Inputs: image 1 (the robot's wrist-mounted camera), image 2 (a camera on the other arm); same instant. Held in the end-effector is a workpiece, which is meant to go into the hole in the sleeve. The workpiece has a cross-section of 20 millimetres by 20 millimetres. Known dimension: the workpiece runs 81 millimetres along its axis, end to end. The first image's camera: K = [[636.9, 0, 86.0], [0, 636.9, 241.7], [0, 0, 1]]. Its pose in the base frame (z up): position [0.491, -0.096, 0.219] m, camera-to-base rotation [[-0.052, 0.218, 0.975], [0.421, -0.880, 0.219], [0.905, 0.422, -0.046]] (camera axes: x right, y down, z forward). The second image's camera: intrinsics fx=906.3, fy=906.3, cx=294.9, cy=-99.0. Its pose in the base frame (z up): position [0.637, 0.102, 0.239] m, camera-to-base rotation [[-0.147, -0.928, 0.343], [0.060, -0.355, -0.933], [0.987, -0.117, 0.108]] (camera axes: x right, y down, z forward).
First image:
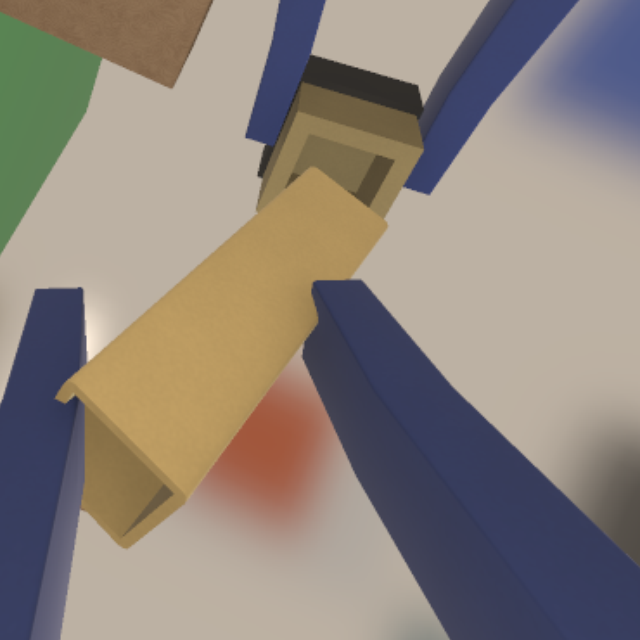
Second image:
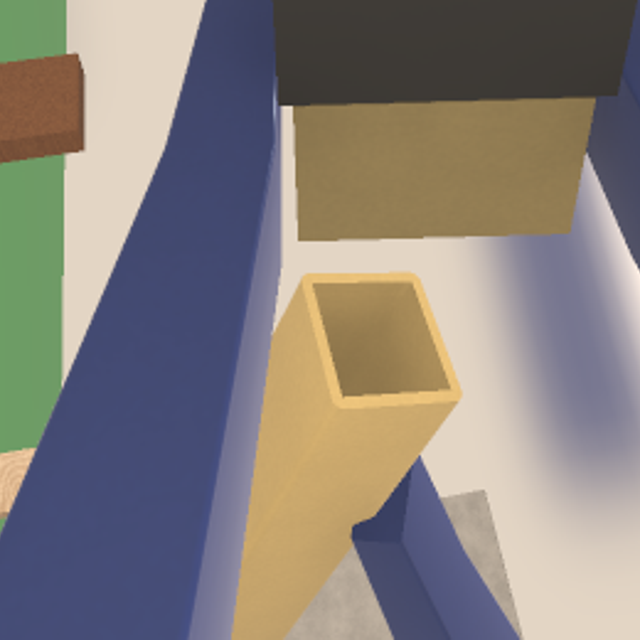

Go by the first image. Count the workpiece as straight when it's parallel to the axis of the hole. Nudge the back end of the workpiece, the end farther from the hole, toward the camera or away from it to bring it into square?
Away from it
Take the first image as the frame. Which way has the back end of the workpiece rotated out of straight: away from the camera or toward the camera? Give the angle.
Toward the camera, 7°
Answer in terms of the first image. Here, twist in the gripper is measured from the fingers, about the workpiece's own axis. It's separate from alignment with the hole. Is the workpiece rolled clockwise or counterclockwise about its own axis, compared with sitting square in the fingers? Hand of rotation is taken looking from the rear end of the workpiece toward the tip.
Clockwise
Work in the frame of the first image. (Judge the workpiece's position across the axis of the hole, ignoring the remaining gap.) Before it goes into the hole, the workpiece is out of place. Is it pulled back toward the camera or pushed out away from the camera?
Pulled back
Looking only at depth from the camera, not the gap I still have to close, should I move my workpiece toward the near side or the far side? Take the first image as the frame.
Toward the far side.
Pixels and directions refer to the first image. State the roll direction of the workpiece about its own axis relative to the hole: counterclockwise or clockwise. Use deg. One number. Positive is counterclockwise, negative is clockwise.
-13
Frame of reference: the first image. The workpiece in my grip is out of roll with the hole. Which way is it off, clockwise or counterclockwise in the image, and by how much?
Clockwise, by 13°.
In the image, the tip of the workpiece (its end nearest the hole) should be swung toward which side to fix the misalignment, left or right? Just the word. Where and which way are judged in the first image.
left
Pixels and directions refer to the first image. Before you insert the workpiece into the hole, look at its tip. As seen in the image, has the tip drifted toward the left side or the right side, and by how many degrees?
The right side, 19 degrees
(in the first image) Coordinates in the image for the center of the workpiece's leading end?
[321, 225]
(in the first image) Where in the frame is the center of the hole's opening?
[333, 182]
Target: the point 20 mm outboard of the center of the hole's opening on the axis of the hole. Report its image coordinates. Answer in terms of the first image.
[332, 222]
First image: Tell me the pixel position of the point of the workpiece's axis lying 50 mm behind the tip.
[211, 345]
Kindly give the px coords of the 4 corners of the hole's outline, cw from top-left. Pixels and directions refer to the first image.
[309, 133], [395, 160], [357, 228], [278, 203]
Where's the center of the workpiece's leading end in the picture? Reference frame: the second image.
[379, 335]
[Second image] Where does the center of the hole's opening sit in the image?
[416, 137]
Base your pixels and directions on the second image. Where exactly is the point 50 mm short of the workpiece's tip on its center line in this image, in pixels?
[274, 504]
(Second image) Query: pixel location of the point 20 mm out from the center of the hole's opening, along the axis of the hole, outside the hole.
[410, 239]
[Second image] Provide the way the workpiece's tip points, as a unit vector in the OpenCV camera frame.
[0.31, -0.81, -0.49]
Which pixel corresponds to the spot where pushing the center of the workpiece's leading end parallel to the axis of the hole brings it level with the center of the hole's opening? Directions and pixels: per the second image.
[385, 172]
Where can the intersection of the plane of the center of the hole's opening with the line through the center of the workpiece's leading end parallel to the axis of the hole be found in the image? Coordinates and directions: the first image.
[325, 158]
